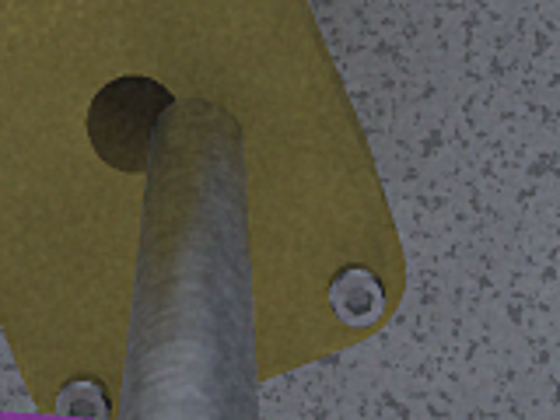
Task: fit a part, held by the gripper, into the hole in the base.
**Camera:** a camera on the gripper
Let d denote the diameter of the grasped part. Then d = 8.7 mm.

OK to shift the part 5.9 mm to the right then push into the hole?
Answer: Not yet. That move goes the wrong way. Tilt the part's tail end 5 deg nearer to the camera, pivoting on its tip. Move the part 5.9 mm to the left. Then slide it straight in.
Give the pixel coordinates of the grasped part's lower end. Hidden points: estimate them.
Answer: x=197, y=144
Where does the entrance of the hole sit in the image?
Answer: x=134, y=124
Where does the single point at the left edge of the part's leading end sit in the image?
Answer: x=150, y=137
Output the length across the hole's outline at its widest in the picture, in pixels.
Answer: 100 px
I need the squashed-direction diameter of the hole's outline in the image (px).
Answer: 95 px
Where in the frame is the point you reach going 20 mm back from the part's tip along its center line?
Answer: x=192, y=293
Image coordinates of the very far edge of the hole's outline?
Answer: x=129, y=173
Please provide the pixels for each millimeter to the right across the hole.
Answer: 10.6
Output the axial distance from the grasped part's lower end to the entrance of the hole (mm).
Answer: 2.5 mm
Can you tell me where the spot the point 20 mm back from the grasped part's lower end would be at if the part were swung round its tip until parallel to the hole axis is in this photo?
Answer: x=192, y=268
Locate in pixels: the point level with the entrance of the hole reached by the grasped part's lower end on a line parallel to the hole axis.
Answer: x=197, y=132
